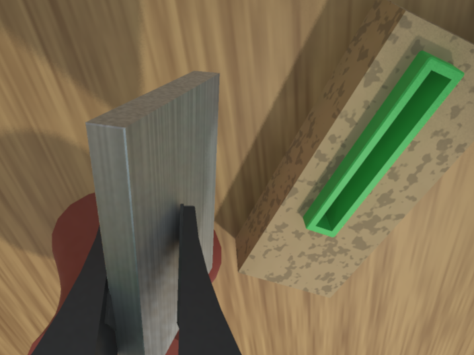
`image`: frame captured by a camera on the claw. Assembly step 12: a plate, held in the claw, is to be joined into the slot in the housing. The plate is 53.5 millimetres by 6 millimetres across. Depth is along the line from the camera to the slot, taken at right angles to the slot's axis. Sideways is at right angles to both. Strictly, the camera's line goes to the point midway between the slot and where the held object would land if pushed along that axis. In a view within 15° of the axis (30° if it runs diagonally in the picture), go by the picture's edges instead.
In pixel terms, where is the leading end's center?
(204, 181)
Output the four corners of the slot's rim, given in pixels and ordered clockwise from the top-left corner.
(431, 69), (451, 79), (332, 231), (315, 226)
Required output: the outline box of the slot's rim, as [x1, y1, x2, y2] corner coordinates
[315, 69, 451, 231]
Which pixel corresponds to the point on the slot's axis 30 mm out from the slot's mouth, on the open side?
(416, 229)
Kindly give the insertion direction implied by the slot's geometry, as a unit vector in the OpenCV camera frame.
[0.00, -0.64, 0.77]
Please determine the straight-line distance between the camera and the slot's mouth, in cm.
12.5 cm
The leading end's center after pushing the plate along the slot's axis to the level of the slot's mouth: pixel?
(204, 154)
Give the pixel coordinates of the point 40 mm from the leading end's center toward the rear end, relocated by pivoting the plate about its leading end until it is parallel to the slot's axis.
(203, 304)
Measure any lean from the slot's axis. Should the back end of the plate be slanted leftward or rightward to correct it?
It should be slanted rightward.
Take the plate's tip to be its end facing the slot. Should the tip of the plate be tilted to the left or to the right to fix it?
The tip should be tilted to the left.
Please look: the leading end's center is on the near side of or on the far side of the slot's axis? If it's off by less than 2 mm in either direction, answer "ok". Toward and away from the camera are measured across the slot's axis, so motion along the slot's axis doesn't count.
near side
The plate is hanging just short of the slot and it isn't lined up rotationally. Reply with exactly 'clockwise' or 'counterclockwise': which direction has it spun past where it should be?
counterclockwise
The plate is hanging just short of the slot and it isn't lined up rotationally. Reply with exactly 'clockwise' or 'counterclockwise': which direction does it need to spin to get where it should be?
clockwise
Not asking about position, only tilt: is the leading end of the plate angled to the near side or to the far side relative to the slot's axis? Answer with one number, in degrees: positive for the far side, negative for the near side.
15.4
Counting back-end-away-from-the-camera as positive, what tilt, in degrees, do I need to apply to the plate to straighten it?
15.4 degrees
